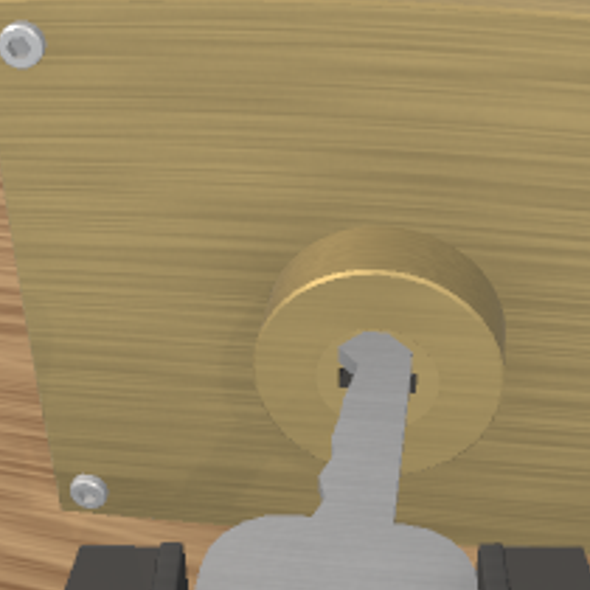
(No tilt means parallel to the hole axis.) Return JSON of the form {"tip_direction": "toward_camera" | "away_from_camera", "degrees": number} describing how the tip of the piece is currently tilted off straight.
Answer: {"tip_direction": "toward_camera", "degrees": 5}
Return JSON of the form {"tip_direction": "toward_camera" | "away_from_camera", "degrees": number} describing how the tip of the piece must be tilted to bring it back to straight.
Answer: {"tip_direction": "away_from_camera", "degrees": 5}
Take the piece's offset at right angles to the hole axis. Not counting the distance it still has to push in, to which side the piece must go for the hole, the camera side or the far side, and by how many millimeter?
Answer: To the far side, 7.8 mm.
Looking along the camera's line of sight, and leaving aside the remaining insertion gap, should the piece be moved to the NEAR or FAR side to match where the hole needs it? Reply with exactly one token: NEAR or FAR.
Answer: FAR
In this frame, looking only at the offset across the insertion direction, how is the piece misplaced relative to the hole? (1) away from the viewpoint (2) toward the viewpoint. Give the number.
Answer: 2
